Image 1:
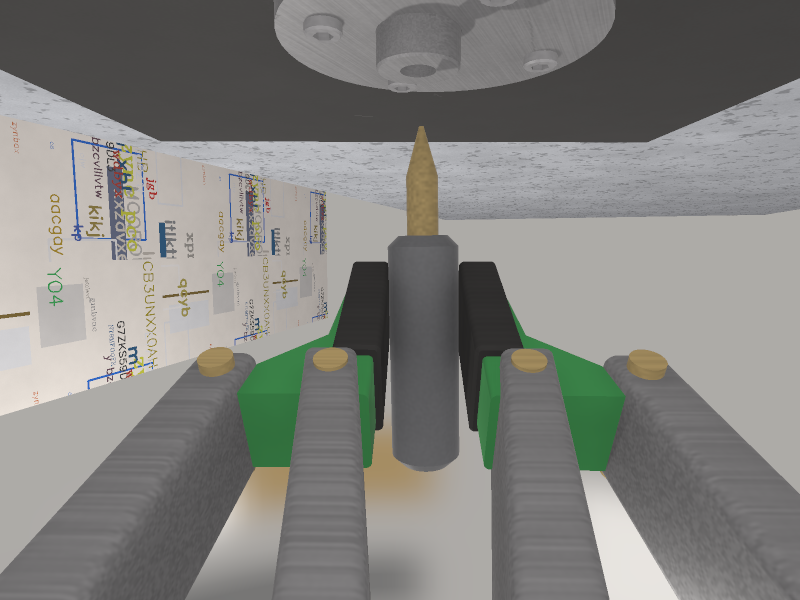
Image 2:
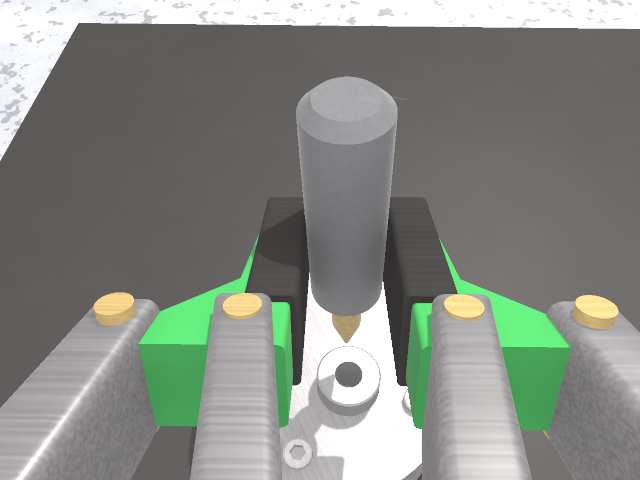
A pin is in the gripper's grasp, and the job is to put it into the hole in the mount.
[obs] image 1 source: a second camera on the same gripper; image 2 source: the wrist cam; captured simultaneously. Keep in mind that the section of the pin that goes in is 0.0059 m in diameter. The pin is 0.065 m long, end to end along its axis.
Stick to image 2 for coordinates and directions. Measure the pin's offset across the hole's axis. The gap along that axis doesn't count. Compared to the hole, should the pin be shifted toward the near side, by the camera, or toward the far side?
Toward the near side, 3.9 mm.

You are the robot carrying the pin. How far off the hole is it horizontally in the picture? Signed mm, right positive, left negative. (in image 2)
-0.9 mm

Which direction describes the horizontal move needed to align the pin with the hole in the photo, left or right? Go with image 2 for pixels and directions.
Right

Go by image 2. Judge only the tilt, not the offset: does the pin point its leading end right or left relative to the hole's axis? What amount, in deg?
1° right

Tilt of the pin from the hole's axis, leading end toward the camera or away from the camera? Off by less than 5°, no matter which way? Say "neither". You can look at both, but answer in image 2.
neither
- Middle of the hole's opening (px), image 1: (418, 71)
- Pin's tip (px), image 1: (421, 126)
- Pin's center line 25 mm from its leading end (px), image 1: (423, 262)
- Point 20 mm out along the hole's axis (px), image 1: (417, 188)
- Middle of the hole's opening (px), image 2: (348, 374)
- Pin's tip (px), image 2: (346, 341)
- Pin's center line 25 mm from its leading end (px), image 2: (346, 276)
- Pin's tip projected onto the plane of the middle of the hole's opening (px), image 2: (345, 358)
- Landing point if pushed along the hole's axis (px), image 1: (421, 78)

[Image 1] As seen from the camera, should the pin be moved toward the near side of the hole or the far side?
near

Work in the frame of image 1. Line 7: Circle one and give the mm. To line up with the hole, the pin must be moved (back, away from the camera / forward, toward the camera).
Forward, toward the camera, 3.9 mm
